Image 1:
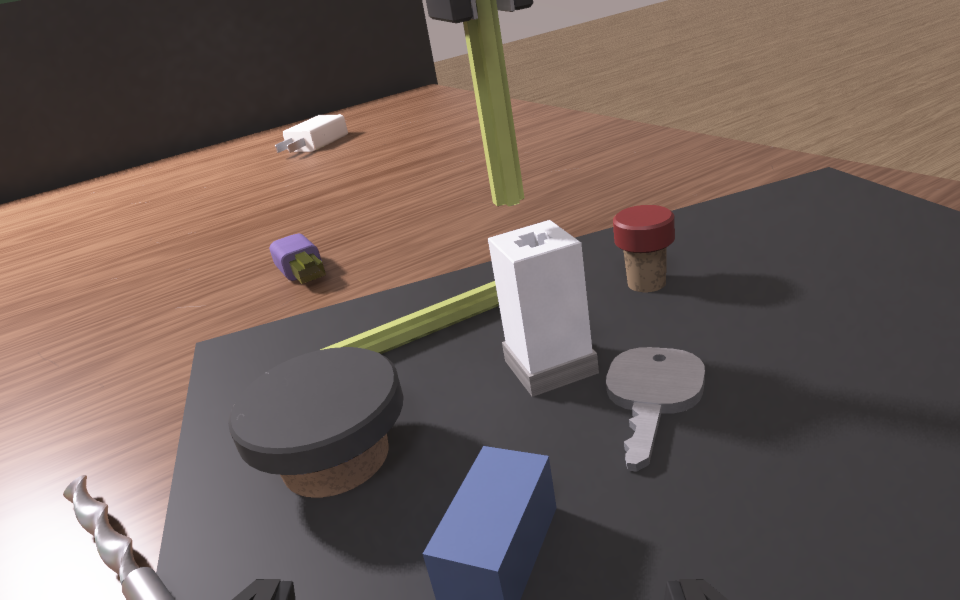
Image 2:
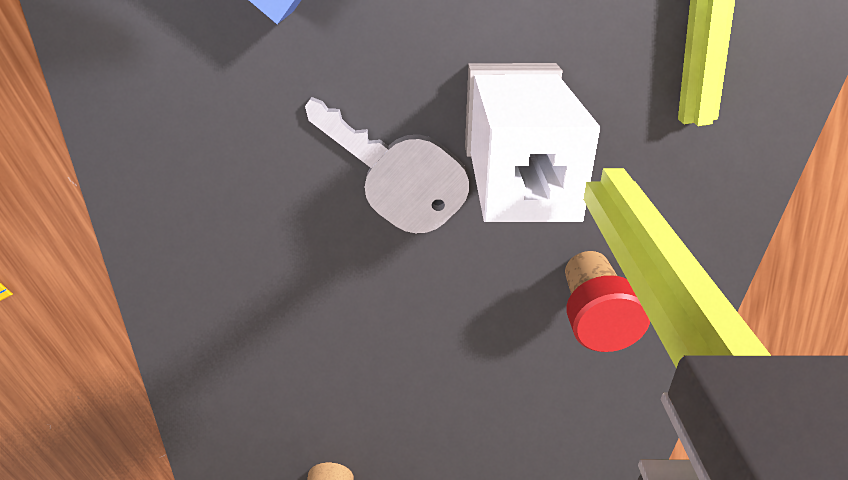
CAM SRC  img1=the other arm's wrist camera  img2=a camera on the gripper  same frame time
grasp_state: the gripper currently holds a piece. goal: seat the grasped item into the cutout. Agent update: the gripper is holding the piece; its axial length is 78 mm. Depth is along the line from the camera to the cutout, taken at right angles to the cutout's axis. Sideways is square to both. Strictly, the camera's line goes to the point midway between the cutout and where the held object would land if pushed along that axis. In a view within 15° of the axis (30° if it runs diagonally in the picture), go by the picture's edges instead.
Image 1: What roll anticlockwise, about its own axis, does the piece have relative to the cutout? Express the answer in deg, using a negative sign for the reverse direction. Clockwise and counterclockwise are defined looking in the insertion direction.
-0.1
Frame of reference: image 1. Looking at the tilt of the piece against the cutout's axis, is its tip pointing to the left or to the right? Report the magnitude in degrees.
0.1° right
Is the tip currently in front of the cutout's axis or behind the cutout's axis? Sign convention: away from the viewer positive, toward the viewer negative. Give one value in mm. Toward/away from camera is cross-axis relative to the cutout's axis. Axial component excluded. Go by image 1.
9.6
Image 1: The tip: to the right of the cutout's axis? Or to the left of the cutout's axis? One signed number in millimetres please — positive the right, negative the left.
-5.5
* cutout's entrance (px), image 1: [532, 239]
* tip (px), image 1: [508, 201]
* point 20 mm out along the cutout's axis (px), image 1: [523, 175]
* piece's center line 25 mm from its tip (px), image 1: [496, 119]
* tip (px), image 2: [608, 189]
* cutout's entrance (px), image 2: [539, 177]
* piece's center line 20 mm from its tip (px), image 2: [646, 247]
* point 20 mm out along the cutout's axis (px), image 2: [561, 228]
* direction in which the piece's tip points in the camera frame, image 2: [0.00, -0.53, 0.85]
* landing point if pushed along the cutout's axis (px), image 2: [594, 168]
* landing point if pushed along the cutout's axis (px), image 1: [513, 229]
